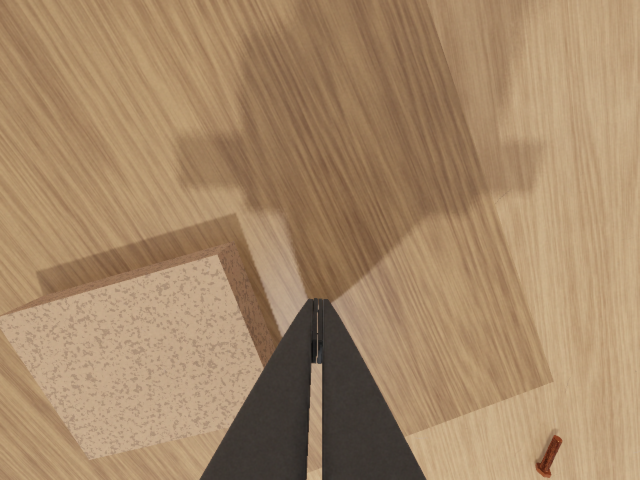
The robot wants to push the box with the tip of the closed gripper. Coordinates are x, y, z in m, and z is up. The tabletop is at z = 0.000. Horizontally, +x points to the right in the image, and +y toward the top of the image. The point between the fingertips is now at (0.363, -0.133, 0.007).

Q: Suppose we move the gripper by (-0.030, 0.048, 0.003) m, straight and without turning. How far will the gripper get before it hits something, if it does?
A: All the way
